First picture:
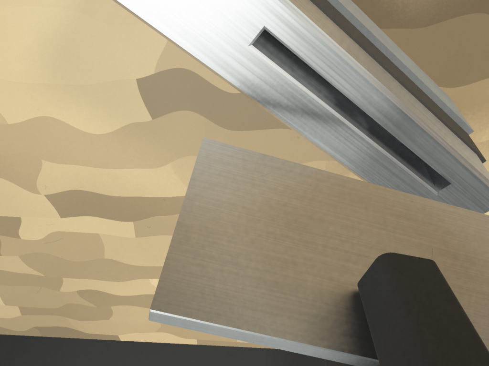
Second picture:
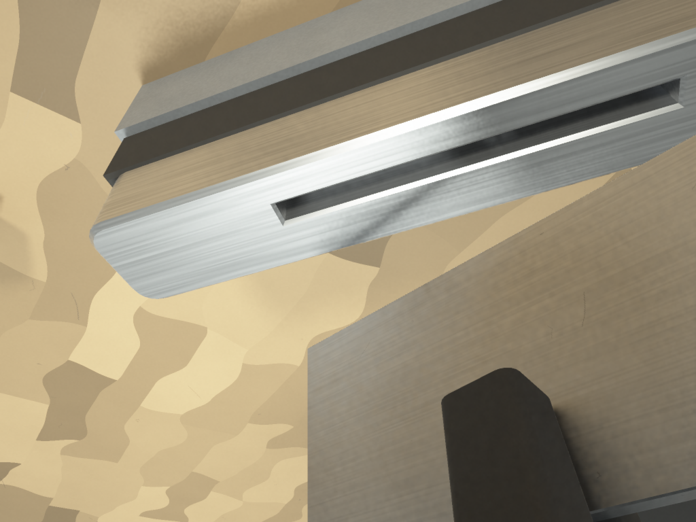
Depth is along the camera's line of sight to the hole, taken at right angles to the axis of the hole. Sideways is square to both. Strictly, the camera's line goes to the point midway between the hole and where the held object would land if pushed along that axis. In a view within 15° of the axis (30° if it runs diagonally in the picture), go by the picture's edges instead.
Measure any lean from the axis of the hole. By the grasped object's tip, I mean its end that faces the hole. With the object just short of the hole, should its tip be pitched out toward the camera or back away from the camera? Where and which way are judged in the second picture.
Back away from the camera
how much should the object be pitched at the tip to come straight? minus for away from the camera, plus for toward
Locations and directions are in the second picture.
-6°
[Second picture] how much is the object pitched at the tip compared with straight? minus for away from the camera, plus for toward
+6°
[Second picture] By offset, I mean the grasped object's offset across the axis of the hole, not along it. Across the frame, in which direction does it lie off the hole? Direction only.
left
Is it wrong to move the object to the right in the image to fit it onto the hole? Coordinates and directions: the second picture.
No
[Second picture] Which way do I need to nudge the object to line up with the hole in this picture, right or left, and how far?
Right, 3 mm
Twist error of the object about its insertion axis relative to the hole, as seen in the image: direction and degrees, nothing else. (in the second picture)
counterclockwise 23°
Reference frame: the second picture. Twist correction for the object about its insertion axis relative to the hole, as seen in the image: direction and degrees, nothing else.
clockwise 23°
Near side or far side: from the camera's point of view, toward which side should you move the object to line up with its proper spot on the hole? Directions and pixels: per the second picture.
Near side
